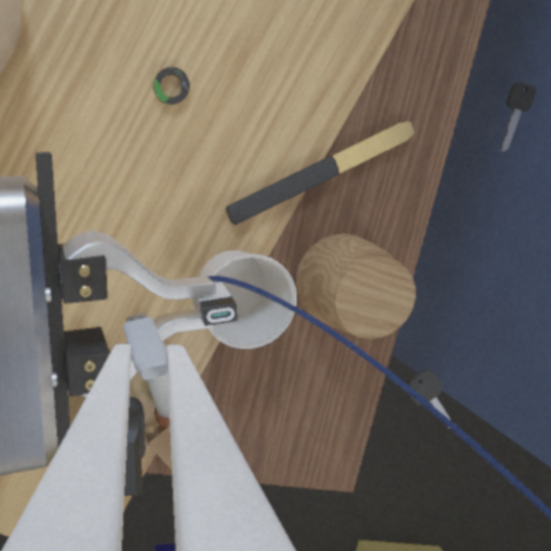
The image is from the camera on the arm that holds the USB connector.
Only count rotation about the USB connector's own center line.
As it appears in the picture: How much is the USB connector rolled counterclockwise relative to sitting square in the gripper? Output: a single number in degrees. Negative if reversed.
9
